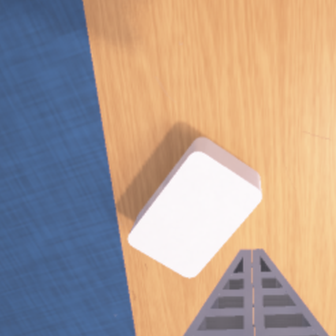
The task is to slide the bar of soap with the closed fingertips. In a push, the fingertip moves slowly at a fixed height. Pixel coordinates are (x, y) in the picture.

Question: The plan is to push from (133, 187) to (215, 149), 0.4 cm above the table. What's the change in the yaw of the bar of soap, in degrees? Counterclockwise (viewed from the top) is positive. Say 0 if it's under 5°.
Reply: -21
